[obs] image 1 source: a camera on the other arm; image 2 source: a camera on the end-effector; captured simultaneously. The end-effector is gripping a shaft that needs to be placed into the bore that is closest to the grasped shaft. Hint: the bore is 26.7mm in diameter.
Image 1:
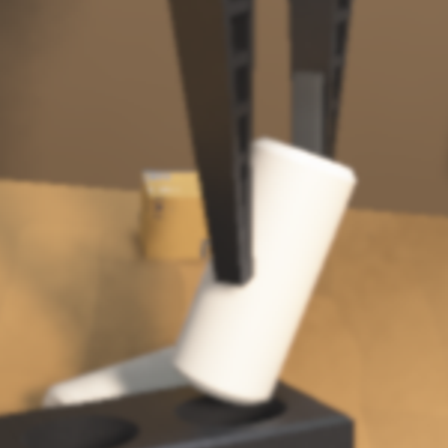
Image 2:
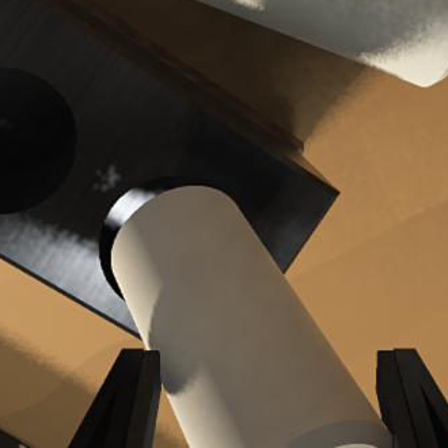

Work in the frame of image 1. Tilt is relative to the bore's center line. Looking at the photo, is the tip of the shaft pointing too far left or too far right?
It's pointing too far left.
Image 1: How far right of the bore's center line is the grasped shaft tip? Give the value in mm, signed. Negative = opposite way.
-2.9
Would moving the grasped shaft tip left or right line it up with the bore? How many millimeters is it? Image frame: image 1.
2.9 mm right
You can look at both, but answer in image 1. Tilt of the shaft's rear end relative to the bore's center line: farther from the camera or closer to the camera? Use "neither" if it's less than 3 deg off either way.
neither
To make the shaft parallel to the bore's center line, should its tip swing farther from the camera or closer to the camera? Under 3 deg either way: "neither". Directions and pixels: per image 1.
neither
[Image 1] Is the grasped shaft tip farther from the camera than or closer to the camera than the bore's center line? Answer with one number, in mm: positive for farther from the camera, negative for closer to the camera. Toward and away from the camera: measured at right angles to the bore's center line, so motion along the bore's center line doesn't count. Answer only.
1.9
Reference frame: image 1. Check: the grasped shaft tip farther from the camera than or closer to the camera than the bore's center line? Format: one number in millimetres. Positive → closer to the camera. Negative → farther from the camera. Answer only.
-1.9
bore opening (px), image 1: (230, 408)
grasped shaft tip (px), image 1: (217, 383)
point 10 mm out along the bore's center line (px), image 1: (228, 367)
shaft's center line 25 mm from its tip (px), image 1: (255, 286)
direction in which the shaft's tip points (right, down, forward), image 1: [-0.34, 0.93, 0.16]
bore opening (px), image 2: (171, 245)
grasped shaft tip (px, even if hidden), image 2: (175, 237)
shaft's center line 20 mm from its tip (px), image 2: (215, 311)
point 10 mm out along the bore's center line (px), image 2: (177, 264)
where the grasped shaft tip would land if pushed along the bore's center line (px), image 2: (171, 228)
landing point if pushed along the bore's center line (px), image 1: (218, 406)
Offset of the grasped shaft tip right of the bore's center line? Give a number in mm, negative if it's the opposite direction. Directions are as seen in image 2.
1.1
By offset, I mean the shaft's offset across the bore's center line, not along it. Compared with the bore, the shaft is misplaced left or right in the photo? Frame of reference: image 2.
Right
